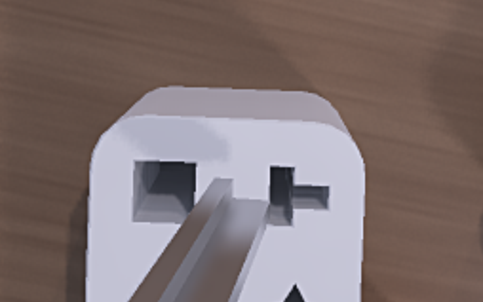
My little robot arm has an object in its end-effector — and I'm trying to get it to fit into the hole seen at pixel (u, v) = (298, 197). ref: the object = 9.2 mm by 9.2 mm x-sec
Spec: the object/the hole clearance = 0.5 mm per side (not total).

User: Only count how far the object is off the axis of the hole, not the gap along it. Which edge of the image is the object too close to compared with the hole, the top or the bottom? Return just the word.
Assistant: top

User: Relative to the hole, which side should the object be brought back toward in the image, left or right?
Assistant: Right

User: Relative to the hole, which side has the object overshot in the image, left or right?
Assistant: Left

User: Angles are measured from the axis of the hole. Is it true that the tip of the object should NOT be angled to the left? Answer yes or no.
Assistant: no

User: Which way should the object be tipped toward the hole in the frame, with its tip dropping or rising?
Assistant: dropping

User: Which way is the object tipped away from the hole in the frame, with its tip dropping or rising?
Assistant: rising
